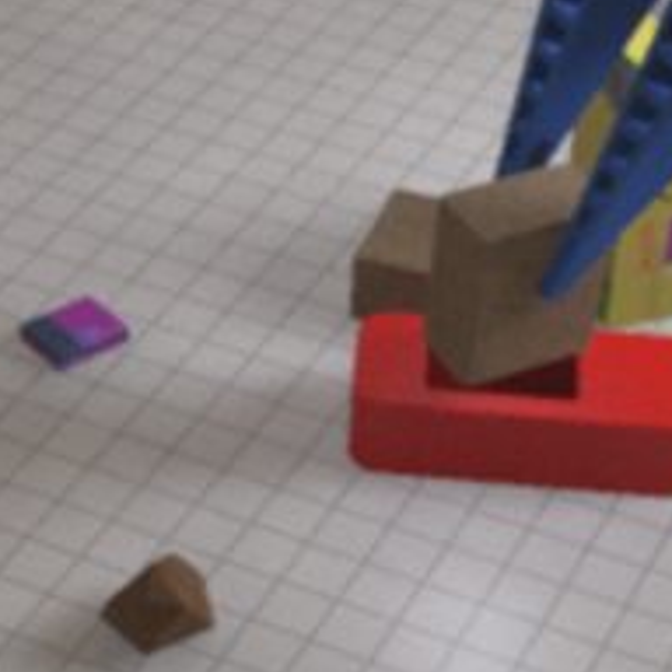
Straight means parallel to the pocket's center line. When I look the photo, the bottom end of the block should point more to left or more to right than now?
right

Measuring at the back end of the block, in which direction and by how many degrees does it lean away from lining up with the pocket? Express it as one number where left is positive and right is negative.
-2°

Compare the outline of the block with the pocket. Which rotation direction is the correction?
Clockwise

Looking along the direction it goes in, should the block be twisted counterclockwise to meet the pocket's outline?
No.

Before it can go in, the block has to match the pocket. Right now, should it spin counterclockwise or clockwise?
clockwise
